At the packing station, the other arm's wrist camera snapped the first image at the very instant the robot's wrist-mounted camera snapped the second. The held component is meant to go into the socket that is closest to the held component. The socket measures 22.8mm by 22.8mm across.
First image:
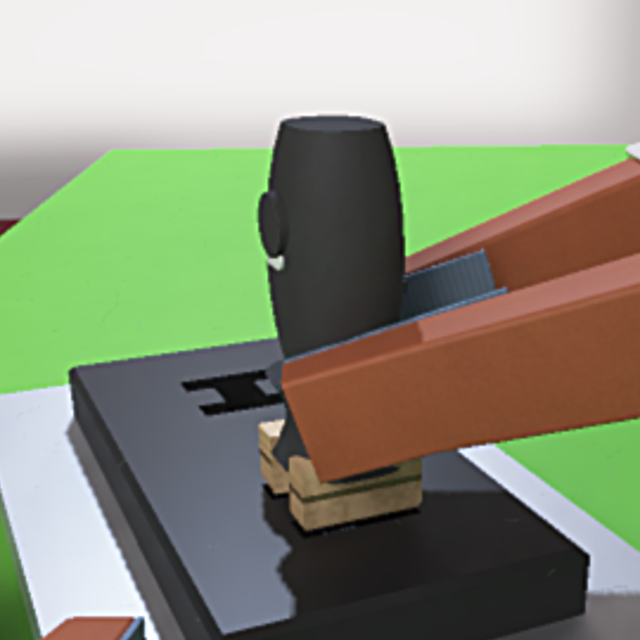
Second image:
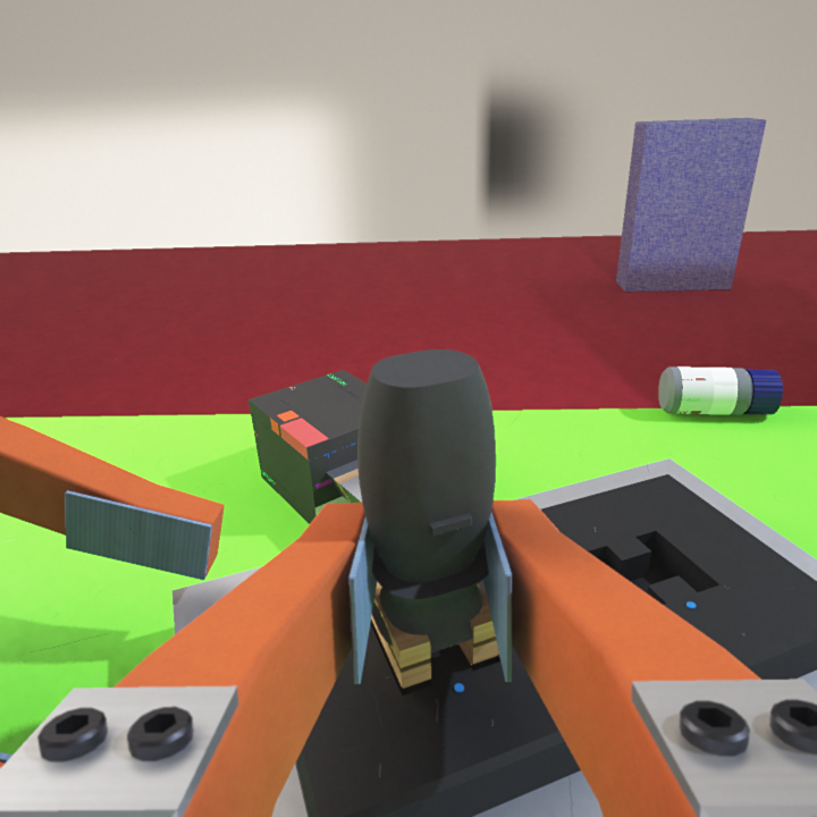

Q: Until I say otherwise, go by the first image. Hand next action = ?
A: It's lined up and straight, so push it straight in.

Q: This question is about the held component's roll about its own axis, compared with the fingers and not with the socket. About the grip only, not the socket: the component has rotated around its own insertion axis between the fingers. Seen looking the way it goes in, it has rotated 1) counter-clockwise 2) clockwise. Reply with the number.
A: 1

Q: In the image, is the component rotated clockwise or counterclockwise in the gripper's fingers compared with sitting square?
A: counterclockwise
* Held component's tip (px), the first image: [339, 493]
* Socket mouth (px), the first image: [339, 498]
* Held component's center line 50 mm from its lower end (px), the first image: [334, 219]
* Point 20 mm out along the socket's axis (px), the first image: [337, 397]
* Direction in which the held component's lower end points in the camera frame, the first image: [0.01, 0.90, 0.43]
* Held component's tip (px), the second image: [431, 635]
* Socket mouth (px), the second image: [432, 638]
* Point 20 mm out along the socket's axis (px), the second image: [430, 570]
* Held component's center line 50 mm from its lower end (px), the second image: [426, 441]
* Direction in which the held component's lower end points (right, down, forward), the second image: [0.04, 0.88, 0.47]
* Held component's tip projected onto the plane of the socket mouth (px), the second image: [431, 639]
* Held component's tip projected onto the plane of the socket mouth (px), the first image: [339, 498]
